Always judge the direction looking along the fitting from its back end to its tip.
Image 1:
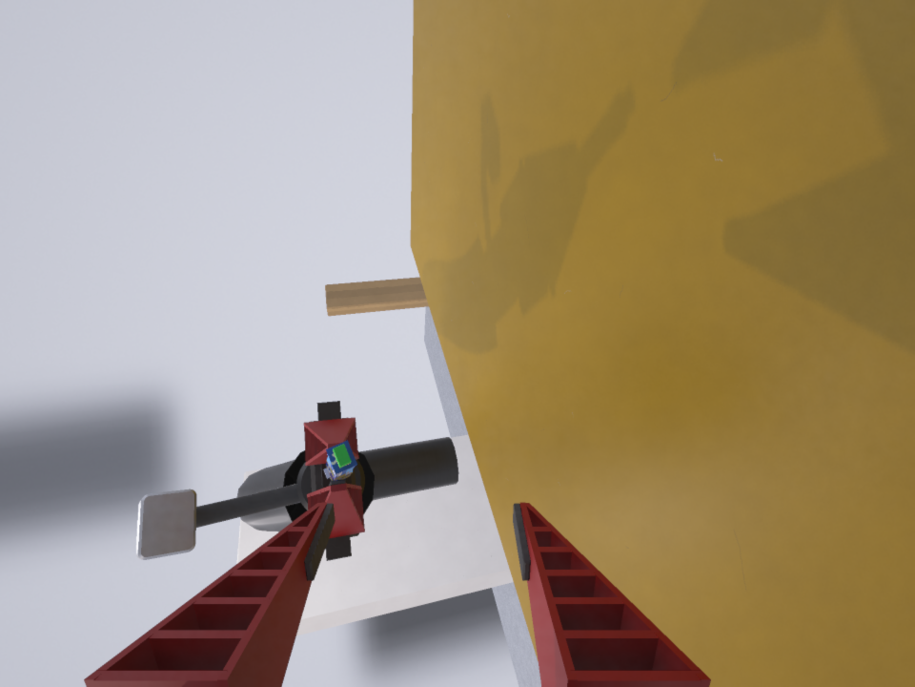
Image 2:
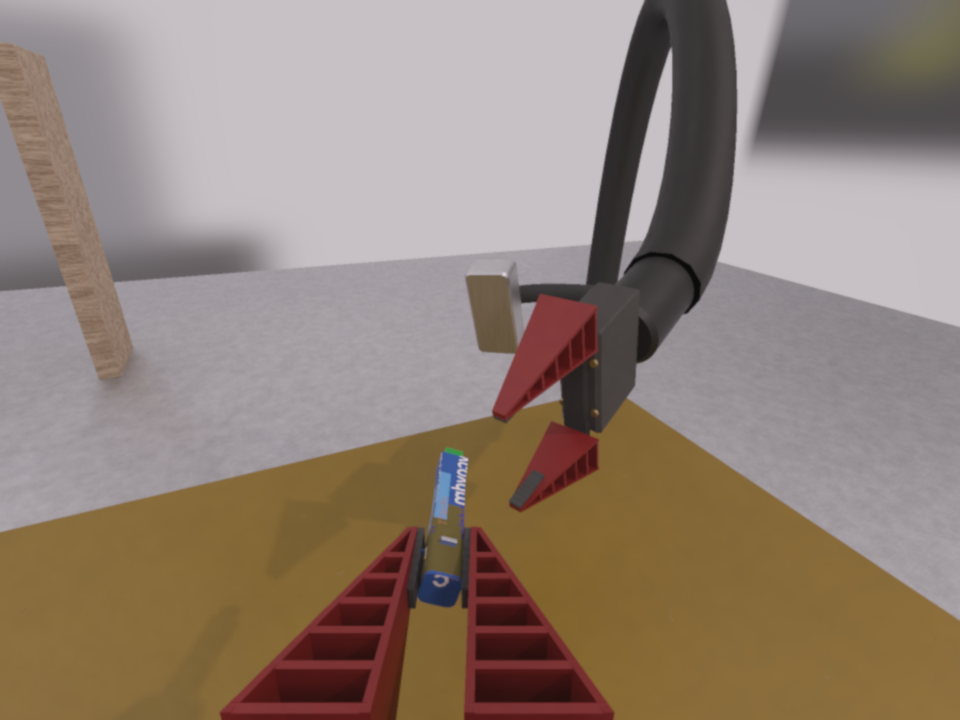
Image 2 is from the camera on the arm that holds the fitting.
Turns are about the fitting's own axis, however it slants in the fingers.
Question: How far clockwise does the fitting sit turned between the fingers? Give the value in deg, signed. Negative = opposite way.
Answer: 17
